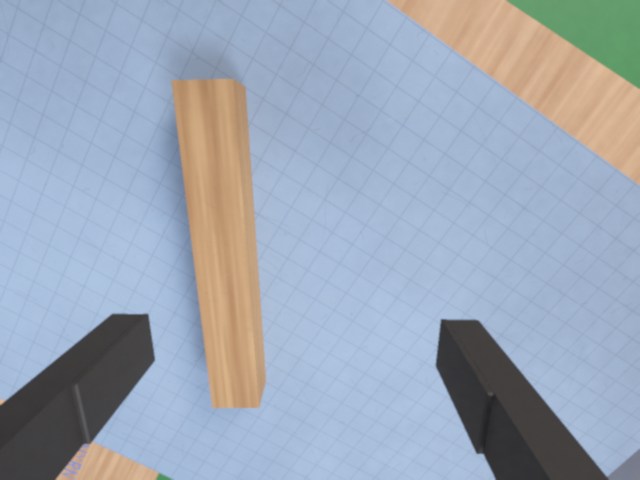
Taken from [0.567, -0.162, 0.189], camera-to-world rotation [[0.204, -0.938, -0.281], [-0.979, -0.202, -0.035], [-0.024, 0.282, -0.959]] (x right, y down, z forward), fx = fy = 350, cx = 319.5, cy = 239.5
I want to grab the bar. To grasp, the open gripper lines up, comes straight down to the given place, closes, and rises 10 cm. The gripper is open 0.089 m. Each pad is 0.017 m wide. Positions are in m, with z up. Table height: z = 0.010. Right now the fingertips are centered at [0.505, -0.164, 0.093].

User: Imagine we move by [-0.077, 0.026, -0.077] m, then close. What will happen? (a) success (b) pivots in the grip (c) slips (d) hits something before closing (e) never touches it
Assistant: a
